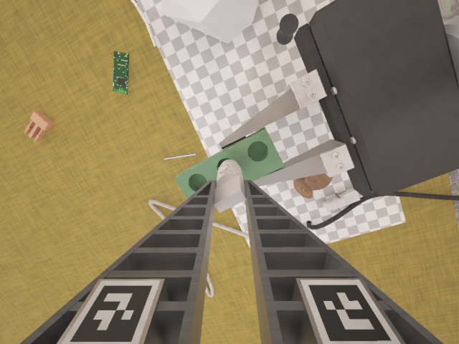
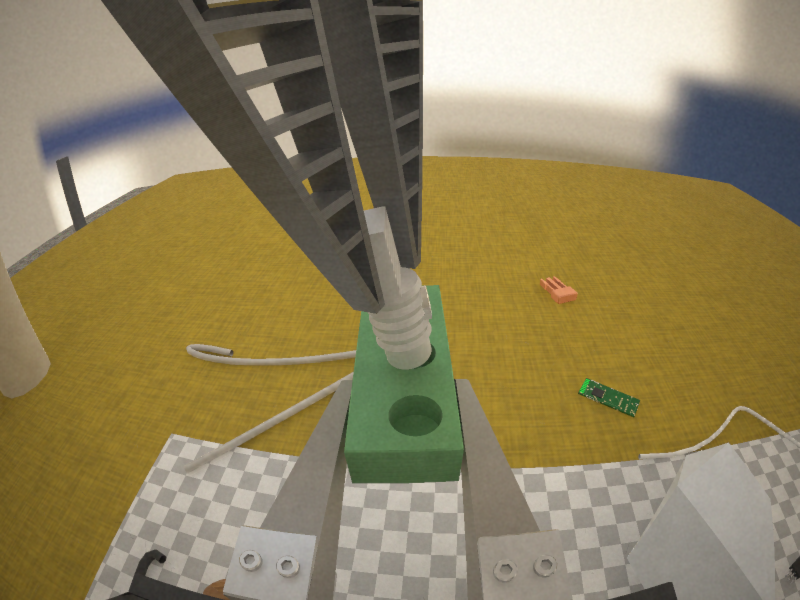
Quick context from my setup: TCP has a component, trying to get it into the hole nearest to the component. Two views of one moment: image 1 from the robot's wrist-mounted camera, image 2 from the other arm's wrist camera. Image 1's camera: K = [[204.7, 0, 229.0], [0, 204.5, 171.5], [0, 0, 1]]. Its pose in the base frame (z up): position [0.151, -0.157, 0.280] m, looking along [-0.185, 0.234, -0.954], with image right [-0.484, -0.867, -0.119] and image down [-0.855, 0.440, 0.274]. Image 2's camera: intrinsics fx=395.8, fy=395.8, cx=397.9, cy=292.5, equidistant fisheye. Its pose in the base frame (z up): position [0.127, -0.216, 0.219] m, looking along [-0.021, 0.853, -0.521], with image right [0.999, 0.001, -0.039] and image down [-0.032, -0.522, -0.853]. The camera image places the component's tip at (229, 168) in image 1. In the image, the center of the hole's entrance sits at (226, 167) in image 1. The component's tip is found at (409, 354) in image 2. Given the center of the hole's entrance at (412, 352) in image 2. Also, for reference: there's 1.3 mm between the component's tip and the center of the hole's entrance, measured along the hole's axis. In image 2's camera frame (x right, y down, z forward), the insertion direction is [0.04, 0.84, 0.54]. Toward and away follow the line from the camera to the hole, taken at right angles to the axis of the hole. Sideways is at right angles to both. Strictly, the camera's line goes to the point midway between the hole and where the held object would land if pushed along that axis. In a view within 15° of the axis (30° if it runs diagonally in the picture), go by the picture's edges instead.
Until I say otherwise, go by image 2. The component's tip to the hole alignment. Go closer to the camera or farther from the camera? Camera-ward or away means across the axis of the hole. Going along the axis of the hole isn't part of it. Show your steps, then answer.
Image 2: tip at (409, 354), hole at (412, 352)
Image 1: tip at (229, 168), hole at (226, 167)
Let g be the gap along the axis, d the offset away from image 2's camera, and s the offset to the right in image 2
s ≈ -1.0 mm
In image 2 it looks -0.4 mm out along the axis: 0.75 g + 0.66 d = -0.4
In image 1 it looks 2.0 mm across the axis (right is positive): -0.61 d - 0.79 s = 2.0
Solving: g = 1.2 mm, d = -2.0 mm
Answer: farther

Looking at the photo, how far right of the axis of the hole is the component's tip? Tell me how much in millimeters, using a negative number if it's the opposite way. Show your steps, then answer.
Tip at (409, 354), hole at (412, 352)
Gap along the axis ≈ 1.3 mm
Pushed straight in, it lands at (409, 357)
Its miss has a component of 3.4 px left
Scale that way ≈ 3.29 px/mm
Offset = 3.4 / 3.29 = 1.0 mm
Answer: -1.0

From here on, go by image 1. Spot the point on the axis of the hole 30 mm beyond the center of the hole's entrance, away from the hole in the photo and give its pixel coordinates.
(221, 180)

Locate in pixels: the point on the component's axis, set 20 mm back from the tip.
(229, 180)

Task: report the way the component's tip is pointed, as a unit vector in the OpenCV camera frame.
[0.00, -0.41, 0.91]

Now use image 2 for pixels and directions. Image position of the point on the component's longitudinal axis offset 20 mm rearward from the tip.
(394, 300)

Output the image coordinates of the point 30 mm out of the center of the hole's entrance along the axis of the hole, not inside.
(410, 266)

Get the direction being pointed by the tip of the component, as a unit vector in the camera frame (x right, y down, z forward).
[0.22, 0.81, 0.54]

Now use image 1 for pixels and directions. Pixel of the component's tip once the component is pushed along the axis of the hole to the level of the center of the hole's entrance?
(230, 167)

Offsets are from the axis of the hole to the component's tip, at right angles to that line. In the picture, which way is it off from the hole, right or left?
right

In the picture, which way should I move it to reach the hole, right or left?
left

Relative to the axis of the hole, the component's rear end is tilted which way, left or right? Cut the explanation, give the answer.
right
